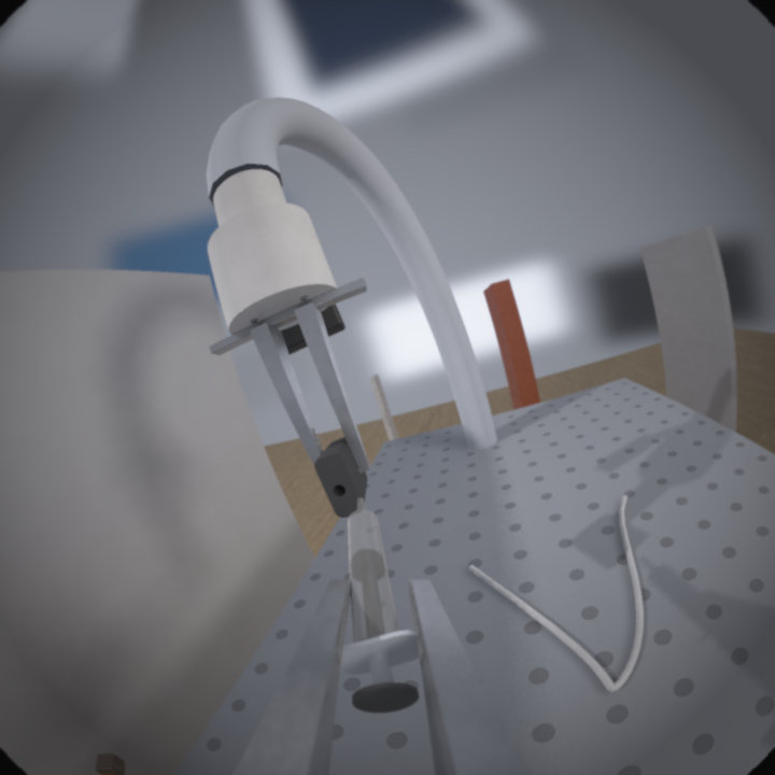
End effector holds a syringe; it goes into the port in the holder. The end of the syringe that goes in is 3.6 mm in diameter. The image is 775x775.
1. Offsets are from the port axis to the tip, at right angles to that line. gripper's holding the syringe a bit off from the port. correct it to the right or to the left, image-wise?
to the left
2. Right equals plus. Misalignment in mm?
11.9 mm
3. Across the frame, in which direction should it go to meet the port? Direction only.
left
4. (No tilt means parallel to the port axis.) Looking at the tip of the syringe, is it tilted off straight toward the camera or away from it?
Toward
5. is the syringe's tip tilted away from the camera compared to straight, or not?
no
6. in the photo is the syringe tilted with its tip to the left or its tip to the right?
left
